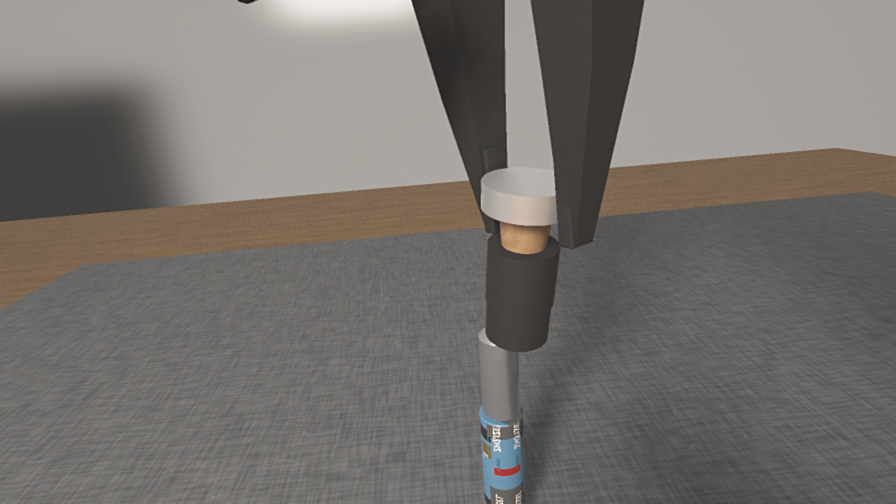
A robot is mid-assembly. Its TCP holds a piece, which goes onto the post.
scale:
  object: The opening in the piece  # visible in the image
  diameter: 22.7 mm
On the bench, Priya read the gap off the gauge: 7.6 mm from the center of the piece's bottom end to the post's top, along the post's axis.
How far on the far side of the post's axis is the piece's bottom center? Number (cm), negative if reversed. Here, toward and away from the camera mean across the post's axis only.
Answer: -1.36
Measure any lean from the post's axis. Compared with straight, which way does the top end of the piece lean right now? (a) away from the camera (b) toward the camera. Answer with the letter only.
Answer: b
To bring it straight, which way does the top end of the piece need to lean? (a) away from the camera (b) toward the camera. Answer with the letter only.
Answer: a
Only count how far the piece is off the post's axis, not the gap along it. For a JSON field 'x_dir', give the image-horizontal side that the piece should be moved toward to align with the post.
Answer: left
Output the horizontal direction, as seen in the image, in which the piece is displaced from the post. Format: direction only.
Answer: right
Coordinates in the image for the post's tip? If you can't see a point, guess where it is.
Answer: [497, 331]
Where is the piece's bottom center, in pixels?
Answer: [516, 332]
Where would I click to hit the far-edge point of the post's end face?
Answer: [498, 323]
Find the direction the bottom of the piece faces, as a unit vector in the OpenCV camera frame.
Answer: [0.00, 0.89, 0.45]
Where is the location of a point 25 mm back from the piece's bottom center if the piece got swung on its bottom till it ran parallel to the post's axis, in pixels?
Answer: [515, 286]
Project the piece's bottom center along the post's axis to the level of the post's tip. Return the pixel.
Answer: [516, 345]
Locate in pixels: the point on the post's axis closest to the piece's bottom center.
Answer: [497, 319]
